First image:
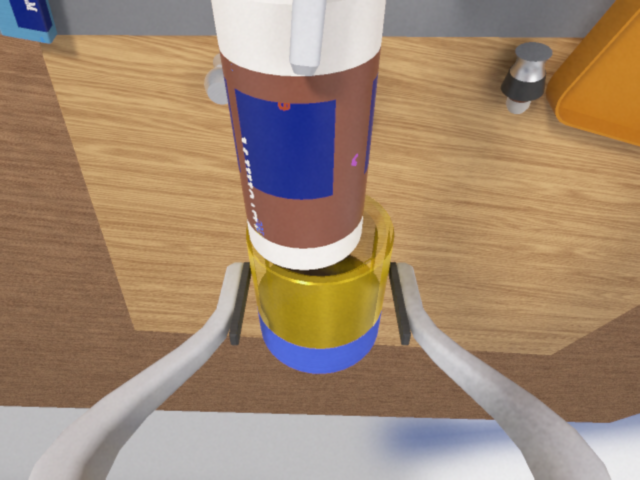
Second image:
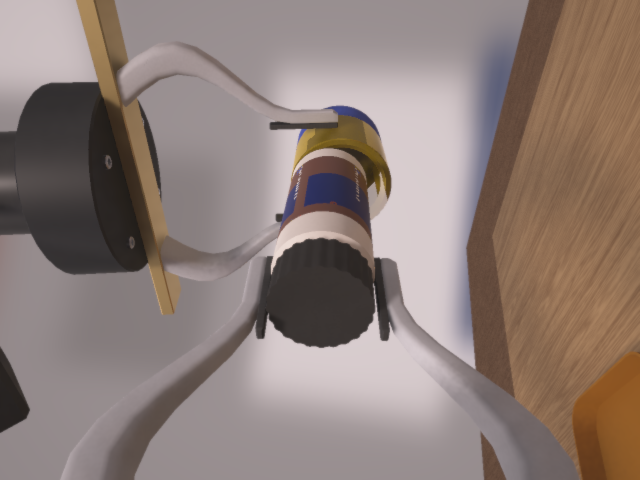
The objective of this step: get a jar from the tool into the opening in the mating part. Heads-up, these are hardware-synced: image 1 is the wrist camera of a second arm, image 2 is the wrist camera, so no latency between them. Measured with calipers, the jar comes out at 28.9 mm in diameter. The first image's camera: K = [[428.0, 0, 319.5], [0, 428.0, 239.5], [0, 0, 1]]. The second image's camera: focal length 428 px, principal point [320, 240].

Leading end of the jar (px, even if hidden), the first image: [305, 232]
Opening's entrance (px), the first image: [320, 227]
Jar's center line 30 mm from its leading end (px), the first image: [302, 131]
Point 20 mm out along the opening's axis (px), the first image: [320, 166]
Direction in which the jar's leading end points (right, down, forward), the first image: [0.00, 0.69, 0.72]
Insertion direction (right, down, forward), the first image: [0.00, 0.71, 0.70]
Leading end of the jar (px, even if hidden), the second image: [329, 181]
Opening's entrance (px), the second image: [340, 187]
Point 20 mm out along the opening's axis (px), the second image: [342, 212]
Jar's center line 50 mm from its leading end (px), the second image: [324, 255]
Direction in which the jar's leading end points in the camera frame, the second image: [0.05, -0.55, 0.83]
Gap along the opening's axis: 3 mm
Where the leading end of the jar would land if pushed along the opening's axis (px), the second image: [329, 178]
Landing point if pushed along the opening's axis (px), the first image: [305, 239]

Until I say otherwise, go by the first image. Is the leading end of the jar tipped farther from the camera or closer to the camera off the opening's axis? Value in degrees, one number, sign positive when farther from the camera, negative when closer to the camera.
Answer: 2

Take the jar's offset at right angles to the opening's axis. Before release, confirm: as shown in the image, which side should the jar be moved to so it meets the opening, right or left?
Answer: Right

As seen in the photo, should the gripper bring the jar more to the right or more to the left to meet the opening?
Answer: It should bring it more to the right.

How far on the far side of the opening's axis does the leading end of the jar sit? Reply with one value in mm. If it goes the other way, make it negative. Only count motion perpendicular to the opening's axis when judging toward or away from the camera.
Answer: -5

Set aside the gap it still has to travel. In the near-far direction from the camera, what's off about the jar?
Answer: It's too near the camera.

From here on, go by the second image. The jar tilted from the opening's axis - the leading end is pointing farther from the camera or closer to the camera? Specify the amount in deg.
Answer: 0°

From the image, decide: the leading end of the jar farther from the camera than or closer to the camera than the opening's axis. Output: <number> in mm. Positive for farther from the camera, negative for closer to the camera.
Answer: -4
